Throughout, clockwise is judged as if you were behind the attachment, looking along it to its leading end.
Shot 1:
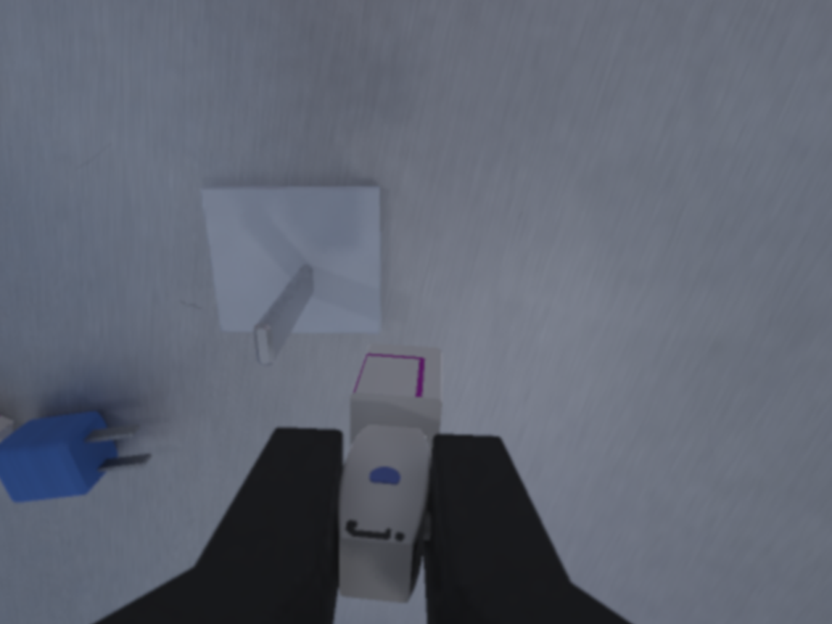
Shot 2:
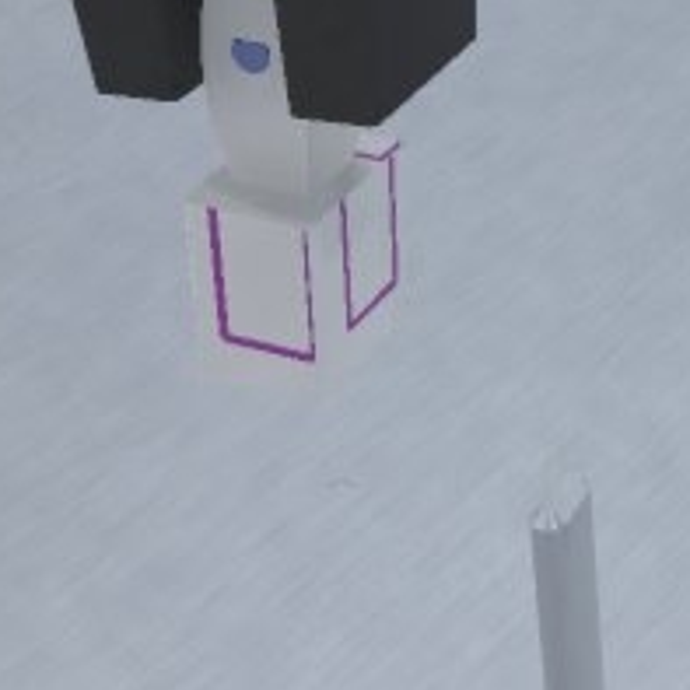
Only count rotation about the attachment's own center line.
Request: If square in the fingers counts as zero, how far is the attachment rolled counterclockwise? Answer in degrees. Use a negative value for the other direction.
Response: 0
